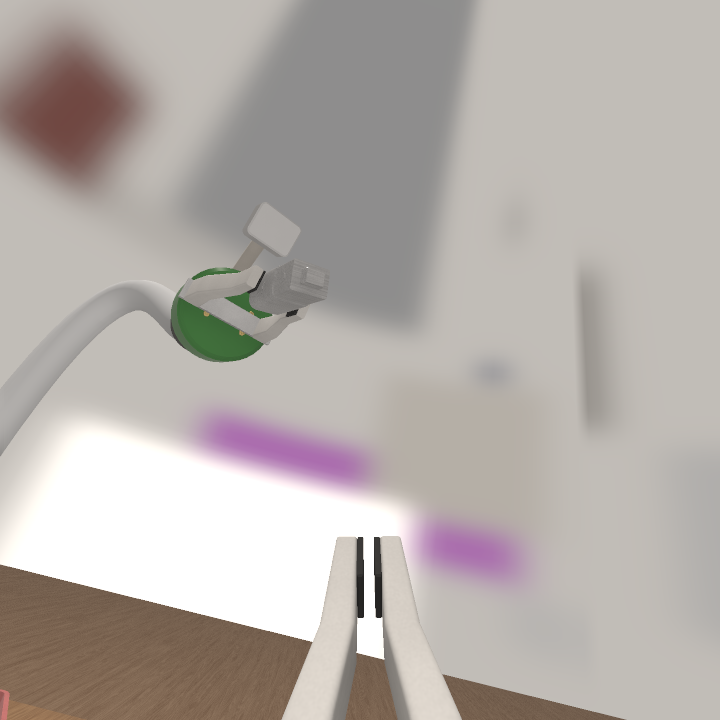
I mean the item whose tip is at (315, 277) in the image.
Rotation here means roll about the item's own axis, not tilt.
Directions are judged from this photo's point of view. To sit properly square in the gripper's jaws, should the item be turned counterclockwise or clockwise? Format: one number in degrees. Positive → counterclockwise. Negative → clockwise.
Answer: -17.2
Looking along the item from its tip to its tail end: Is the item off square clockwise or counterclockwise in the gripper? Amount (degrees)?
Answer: counterclockwise, 17.2°
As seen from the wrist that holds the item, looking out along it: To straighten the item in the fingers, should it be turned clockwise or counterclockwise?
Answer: counterclockwise
